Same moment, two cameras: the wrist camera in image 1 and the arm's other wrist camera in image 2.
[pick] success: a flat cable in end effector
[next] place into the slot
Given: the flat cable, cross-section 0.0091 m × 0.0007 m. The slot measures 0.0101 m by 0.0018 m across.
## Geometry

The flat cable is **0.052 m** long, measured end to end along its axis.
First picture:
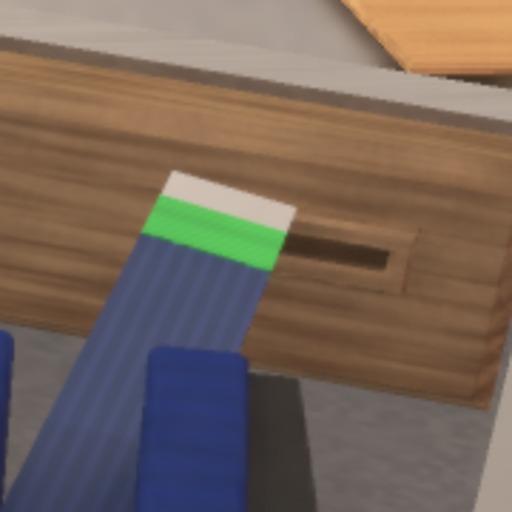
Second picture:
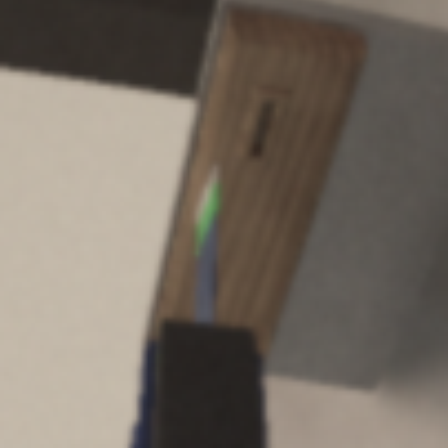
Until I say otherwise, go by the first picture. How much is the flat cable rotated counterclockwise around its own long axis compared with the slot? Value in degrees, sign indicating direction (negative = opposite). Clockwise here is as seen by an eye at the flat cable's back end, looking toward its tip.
-4.5
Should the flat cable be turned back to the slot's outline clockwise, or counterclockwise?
counterclockwise
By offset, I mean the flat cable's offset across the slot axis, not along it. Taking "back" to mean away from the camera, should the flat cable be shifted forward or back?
back
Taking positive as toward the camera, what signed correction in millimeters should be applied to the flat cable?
-7 mm
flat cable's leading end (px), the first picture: x=233, y=193
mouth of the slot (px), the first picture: x=318, y=251
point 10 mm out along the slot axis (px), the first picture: x=311, y=315
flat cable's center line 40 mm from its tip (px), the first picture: x=102, y=479
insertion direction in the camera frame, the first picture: [0.20, -0.45, 0.87]
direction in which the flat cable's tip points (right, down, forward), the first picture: [0.30, -0.43, 0.85]
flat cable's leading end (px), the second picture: x=209, y=185
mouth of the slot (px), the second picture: x=263, y=130
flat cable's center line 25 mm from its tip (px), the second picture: x=205, y=314
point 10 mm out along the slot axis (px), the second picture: x=265, y=168
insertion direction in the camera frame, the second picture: [0.05, -0.75, 0.66]
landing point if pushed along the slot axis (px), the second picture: x=209, y=159
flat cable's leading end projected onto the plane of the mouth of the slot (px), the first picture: x=240, y=154
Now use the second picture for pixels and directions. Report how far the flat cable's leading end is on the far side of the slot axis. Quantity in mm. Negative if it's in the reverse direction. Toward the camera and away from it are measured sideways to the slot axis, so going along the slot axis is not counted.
5
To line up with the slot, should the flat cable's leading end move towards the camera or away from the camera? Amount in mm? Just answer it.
towards, 5 mm
